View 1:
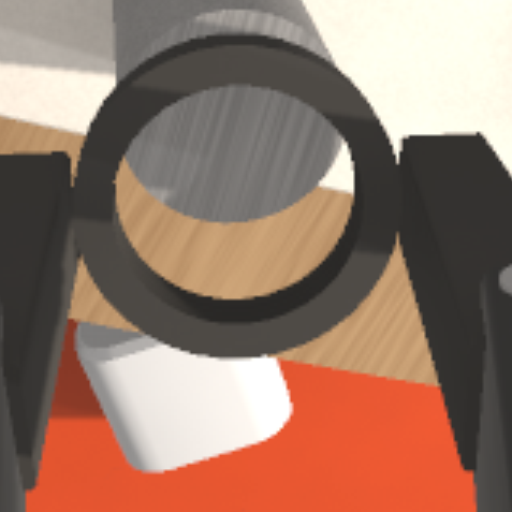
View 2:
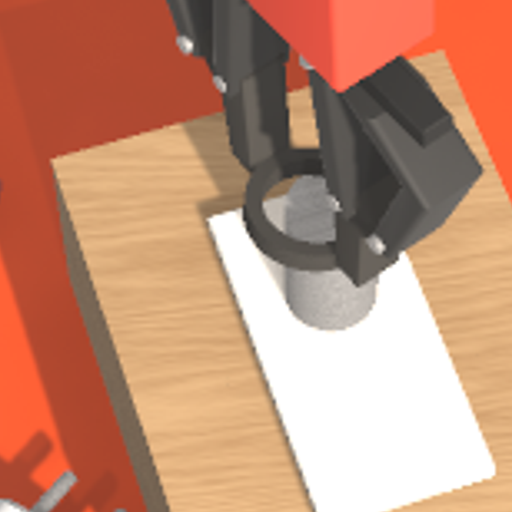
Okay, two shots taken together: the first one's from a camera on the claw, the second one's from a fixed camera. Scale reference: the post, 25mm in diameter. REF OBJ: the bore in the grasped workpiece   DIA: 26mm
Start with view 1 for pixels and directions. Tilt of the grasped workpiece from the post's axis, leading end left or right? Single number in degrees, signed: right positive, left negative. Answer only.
1
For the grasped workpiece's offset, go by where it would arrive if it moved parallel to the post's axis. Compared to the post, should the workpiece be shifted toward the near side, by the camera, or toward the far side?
Toward the near side, 6.7 mm.
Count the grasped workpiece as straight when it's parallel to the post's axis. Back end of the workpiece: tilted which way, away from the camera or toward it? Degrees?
Toward the camera, 9°
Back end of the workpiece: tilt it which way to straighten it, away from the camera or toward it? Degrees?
Away from the camera, 9°
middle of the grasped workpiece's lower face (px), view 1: (235, 188)
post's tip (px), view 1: (233, 120)
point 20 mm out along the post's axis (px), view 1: (255, 202)
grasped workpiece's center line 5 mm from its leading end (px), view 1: (237, 203)
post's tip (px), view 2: (334, 208)
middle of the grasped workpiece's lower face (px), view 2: (311, 216)
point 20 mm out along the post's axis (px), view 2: (335, 168)
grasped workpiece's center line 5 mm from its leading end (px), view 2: (313, 204)
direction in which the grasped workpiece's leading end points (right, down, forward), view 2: [-0.14, 0.62, 0.77]
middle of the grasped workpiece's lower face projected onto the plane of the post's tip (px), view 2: (311, 222)
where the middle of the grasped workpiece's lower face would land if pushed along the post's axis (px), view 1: (232, 177)
